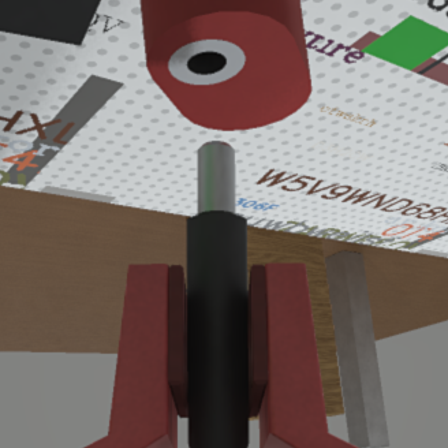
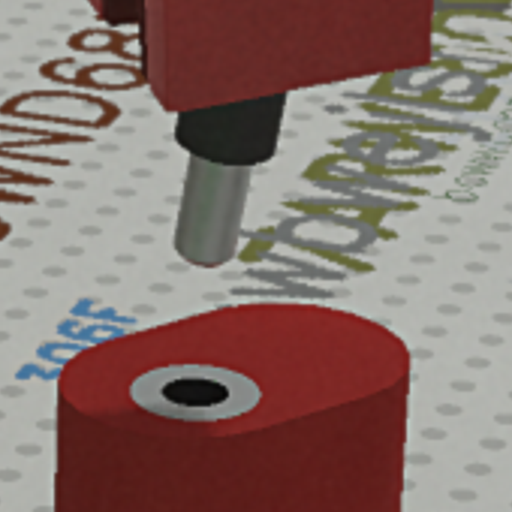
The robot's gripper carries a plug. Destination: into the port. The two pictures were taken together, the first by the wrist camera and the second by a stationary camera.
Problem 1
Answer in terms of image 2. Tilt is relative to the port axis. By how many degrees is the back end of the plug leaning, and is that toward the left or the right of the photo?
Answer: 8°, toward the right.
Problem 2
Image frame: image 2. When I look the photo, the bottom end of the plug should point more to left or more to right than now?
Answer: right
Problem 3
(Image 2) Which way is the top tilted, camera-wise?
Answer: Toward the camera.
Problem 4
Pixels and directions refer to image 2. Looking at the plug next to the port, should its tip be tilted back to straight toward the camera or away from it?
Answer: Its tip should be tilted back toward the camera.
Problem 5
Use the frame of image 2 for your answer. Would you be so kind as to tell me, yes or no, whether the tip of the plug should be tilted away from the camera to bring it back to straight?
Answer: No
